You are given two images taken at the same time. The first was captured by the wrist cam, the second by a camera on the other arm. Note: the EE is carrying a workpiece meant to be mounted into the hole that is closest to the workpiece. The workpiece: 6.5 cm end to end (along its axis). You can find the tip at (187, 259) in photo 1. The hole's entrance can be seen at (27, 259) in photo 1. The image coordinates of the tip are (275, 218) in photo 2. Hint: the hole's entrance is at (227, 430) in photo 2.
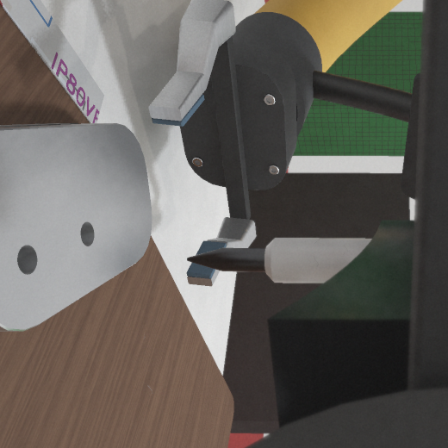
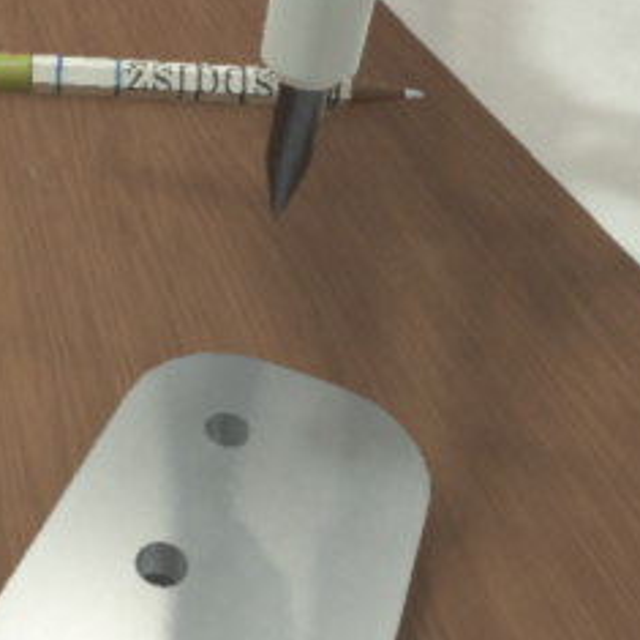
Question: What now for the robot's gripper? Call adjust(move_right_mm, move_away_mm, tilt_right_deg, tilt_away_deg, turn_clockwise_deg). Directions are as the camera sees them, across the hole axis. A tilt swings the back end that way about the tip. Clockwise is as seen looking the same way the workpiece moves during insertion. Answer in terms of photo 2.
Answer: adjust(-0.3, 0.0, 0, -1, 0)
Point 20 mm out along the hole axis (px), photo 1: (107, 260)
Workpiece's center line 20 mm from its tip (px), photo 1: (267, 260)
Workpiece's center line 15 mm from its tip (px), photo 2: (297, 114)
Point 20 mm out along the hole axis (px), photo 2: (248, 334)
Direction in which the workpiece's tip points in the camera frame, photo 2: [-0.07, 0.77, 0.63]
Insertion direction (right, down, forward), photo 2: [-0.07, 0.76, 0.64]
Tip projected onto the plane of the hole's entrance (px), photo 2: (229, 430)
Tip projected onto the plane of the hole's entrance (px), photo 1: (27, 258)
